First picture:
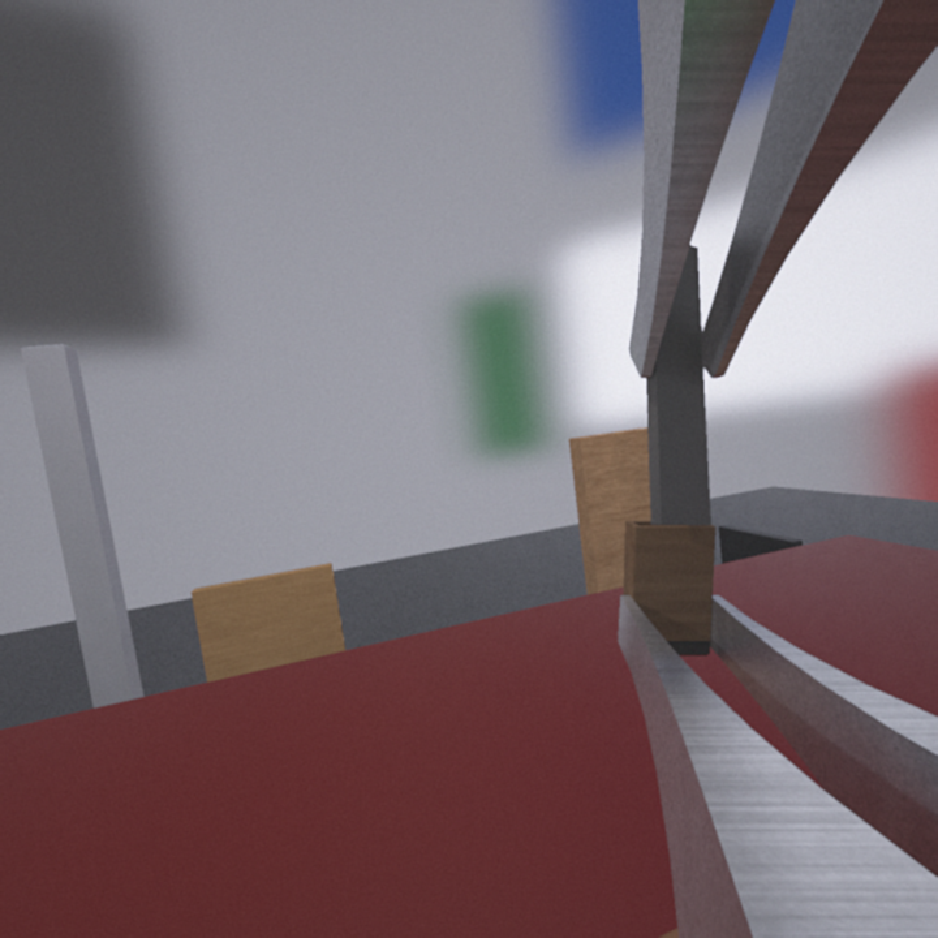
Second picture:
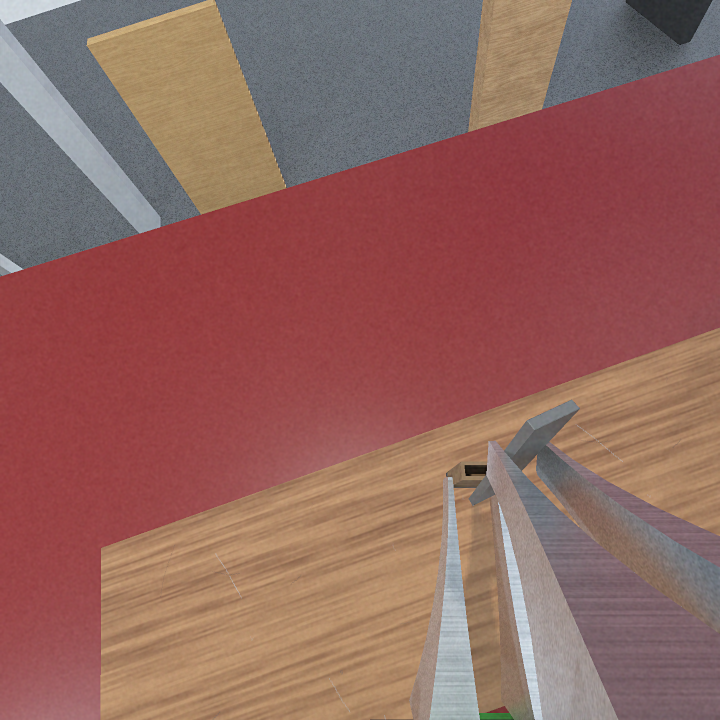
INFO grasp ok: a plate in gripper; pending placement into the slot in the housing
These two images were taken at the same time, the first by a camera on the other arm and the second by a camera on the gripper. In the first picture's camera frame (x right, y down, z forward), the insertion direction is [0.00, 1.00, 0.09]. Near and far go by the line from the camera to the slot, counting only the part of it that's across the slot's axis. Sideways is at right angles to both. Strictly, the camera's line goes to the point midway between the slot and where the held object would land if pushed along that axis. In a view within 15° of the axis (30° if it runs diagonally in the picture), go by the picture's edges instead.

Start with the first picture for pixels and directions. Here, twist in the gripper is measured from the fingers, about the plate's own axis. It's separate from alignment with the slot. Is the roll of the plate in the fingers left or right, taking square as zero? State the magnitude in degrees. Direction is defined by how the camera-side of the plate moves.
24° right
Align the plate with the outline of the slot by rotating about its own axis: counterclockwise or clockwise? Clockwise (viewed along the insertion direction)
clockwise
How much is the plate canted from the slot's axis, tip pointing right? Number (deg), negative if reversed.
4
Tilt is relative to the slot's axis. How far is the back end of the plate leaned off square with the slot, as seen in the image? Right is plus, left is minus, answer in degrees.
-4°
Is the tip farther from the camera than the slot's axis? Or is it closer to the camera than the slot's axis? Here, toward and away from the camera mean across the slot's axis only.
closer
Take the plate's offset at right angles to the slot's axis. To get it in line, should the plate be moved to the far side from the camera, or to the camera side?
To the far side from the camera, 9.5 mm.
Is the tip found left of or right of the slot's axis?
right
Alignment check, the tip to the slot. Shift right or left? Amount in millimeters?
2.7 mm left
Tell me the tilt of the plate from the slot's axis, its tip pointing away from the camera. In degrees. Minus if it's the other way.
-11
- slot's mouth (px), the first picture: [669, 523]
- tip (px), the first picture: [681, 525]
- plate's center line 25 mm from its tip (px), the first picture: [677, 418]
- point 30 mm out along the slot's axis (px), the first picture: [674, 402]
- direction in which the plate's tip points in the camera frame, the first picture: [-0.01, 0.99, -0.11]
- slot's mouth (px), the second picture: [484, 470]
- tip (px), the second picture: [486, 494]
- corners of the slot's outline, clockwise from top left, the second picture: [464, 465], [503, 464], [505, 475], [465, 476]
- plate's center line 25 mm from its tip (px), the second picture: [504, 472]
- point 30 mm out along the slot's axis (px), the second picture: [508, 457]
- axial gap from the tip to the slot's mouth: 1.6 mm
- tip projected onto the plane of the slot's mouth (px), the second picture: [485, 494]
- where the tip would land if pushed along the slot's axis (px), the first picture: [681, 532]
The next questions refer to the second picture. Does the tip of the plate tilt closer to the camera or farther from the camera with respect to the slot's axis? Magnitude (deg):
5° closer
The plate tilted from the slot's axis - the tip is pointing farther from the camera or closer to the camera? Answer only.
closer
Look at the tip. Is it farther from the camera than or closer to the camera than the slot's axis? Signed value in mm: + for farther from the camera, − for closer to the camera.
-4.6
